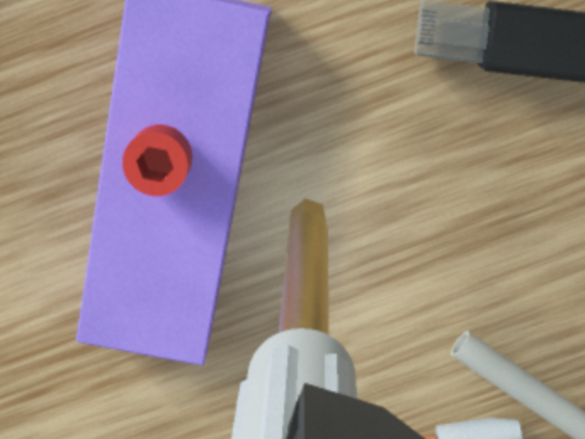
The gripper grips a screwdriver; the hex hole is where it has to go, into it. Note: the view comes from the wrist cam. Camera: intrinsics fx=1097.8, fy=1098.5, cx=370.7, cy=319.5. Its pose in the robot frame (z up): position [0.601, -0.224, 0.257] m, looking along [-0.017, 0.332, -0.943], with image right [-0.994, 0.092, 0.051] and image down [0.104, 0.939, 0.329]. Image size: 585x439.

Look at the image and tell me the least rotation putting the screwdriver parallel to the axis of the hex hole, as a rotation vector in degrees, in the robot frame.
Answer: [3, -1, 0]

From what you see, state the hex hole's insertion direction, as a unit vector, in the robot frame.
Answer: [0.00, 0.00, -1.00]

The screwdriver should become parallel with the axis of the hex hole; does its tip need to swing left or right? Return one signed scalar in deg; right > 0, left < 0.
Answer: -1

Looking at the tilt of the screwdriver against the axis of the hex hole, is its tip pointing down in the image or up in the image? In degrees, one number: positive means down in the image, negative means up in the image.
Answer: -3

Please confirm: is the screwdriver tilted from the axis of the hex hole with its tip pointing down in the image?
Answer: no

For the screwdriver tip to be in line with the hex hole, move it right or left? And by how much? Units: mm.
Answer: left, 32.0 mm

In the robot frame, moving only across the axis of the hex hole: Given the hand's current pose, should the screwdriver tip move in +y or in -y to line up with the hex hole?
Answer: -y

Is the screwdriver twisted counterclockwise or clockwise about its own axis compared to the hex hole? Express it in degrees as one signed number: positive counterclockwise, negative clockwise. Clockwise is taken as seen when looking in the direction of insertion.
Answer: -7

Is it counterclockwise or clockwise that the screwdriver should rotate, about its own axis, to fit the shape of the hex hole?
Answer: counterclockwise

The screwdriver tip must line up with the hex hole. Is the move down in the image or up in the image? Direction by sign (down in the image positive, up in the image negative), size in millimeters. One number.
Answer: -8.4

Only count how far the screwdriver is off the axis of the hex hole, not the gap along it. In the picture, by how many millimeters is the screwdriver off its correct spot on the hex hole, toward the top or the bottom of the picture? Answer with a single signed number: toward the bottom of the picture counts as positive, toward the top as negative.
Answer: +8.4 mm

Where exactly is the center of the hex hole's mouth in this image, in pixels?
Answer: [154, 164]

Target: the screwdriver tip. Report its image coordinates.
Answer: [308, 215]

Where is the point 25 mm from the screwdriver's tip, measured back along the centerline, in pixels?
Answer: [307, 256]

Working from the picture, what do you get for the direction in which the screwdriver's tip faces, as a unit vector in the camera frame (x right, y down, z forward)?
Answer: [-0.04, -0.38, 0.92]

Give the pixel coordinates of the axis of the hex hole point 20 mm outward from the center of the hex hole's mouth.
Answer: [140, 185]

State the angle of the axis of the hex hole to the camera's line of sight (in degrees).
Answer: 14°

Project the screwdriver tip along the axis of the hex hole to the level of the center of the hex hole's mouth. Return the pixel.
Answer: [308, 202]

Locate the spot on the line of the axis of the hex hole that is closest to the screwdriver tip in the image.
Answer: [146, 176]

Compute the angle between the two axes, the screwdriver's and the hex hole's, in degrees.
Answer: 3°
